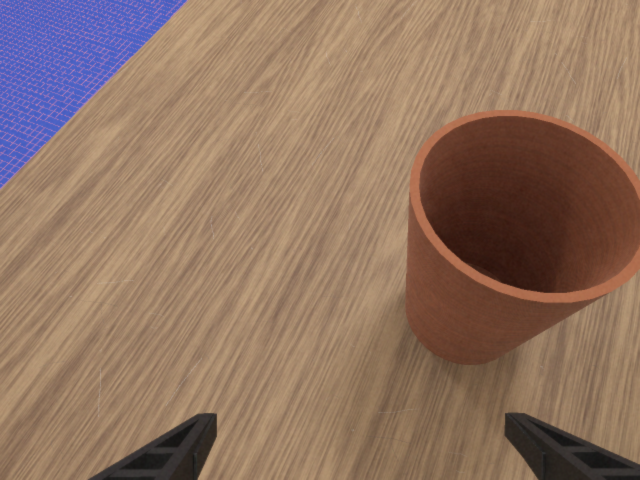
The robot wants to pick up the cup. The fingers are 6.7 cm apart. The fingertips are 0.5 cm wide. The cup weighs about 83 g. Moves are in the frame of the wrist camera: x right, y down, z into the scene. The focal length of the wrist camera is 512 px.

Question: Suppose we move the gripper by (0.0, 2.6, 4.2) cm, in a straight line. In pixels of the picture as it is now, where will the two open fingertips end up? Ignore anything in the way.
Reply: (243, 459) and (456, 458)

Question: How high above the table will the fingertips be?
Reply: 8.1 cm

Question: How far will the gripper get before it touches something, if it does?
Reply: All the way
